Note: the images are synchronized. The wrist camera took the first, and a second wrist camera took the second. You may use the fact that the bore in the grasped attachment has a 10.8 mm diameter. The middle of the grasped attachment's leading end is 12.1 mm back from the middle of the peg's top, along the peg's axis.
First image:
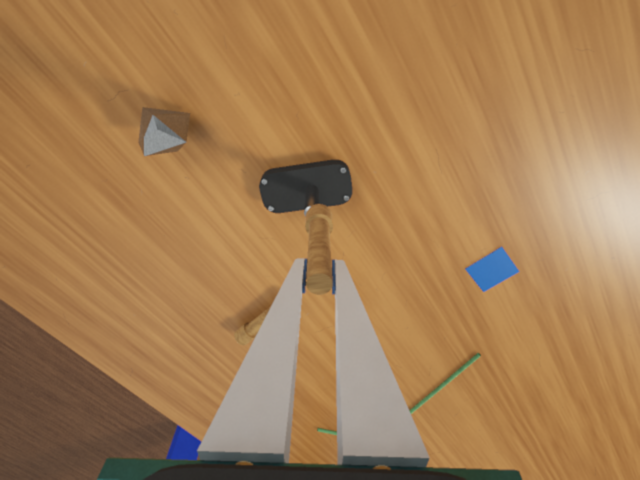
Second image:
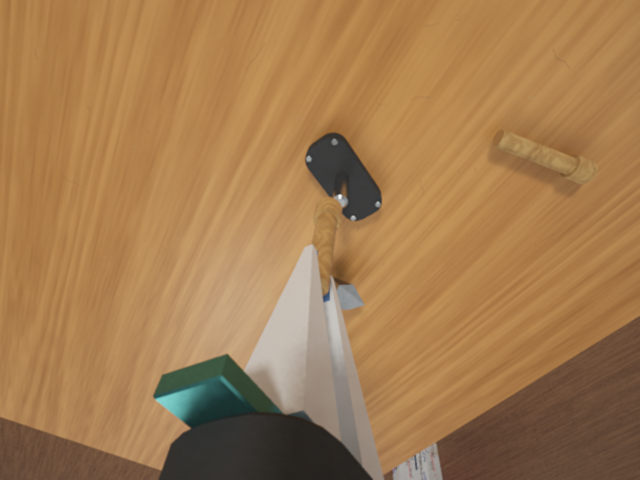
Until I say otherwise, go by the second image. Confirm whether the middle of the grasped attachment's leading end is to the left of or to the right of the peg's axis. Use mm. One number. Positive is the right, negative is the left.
-6.7

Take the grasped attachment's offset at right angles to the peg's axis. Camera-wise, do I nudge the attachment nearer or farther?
farther

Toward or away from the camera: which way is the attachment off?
Toward the camera

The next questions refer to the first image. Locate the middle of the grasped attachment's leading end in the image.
[319, 216]

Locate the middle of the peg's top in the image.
[311, 214]

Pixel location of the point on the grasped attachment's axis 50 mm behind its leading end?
[319, 257]

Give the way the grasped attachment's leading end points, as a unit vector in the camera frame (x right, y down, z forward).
[-0.01, -0.47, 0.88]

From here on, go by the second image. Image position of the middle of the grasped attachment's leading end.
[328, 208]

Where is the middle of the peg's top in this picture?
[339, 203]

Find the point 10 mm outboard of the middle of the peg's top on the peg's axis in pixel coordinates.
[339, 210]

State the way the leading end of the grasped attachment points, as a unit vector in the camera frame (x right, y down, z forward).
[0.10, -0.56, 0.82]

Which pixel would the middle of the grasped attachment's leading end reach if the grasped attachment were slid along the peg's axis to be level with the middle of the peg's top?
[330, 199]

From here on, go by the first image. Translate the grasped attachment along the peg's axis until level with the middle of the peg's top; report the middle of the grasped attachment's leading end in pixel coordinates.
[319, 207]
